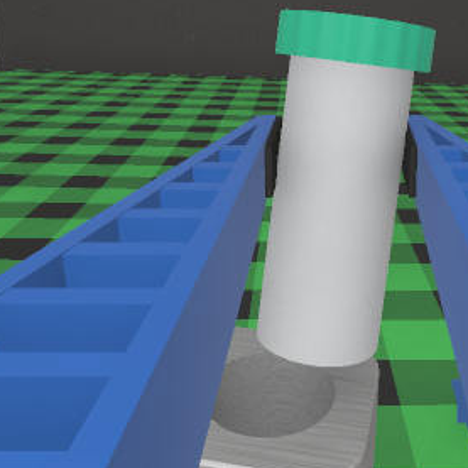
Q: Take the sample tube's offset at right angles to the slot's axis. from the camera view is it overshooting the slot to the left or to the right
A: to the right
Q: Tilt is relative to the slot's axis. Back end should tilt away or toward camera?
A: toward
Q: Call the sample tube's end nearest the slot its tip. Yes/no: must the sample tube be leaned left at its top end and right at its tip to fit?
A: yes
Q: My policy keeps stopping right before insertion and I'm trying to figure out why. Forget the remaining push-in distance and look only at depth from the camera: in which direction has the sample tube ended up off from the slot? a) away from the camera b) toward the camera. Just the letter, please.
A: a
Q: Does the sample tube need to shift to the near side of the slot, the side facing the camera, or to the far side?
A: near
